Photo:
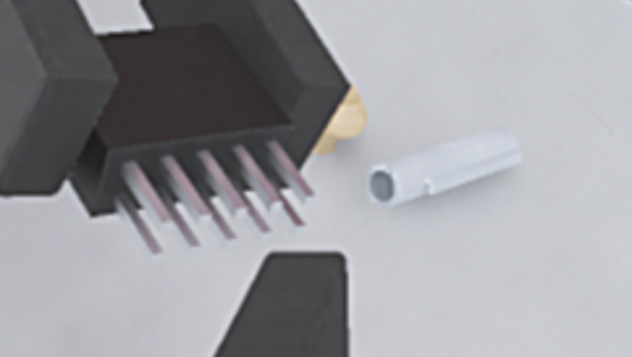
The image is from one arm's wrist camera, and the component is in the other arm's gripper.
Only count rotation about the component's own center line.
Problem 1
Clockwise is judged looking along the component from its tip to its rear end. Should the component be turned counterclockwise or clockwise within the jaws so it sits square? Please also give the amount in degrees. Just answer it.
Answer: Clockwise, 9°
